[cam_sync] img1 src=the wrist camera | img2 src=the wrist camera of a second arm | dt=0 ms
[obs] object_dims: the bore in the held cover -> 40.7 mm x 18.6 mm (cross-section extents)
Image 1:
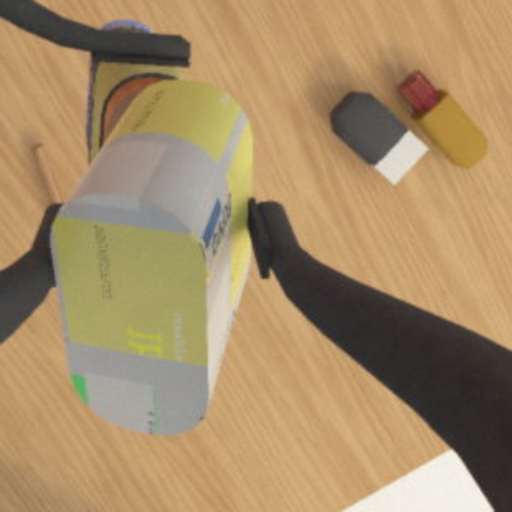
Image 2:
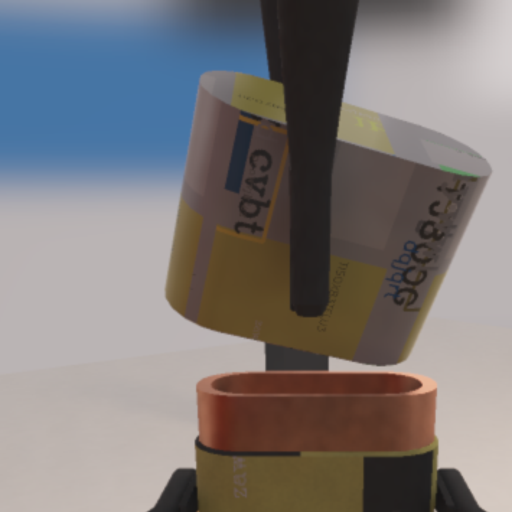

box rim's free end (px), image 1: (151, 194)
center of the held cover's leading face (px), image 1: (190, 193)
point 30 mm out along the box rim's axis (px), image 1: (171, 265)
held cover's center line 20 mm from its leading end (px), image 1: (157, 268)
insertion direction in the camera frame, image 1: [-0.11, -0.28, 0.95]
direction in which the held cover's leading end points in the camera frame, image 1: [0.27, -0.51, 0.82]
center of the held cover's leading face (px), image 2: (292, 316)
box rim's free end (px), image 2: (316, 382)
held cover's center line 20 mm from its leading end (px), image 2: (326, 204)
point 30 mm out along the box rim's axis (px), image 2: (316, 192)
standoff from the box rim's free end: 10.3 mm
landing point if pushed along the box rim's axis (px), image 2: (292, 375)
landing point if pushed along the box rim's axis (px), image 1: (182, 174)
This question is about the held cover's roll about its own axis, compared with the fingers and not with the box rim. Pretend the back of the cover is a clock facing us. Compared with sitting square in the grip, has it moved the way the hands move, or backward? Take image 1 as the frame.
It has moved backward, 2°.
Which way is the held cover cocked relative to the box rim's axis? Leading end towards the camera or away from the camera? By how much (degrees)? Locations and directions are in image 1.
towards, 8 degrees
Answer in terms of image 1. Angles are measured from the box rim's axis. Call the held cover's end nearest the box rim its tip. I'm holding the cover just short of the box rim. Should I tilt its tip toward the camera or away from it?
Away from the camera.
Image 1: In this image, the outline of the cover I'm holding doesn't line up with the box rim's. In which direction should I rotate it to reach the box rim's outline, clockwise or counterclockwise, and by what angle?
Clockwise, 6°.
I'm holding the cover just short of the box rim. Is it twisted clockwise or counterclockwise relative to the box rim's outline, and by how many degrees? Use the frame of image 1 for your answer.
Counterclockwise, 6 degrees.
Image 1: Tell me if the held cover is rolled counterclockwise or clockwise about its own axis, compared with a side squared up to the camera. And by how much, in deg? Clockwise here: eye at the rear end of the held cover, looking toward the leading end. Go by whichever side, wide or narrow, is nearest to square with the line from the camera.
counterclockwise, 21 degrees
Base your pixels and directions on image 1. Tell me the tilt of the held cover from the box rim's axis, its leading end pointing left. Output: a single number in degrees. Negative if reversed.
-26
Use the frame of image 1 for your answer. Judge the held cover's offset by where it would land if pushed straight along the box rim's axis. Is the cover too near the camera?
Yes
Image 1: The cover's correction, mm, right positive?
-6.5 mm
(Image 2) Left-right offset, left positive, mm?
4.1 mm
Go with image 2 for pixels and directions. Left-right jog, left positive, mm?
-4.1 mm
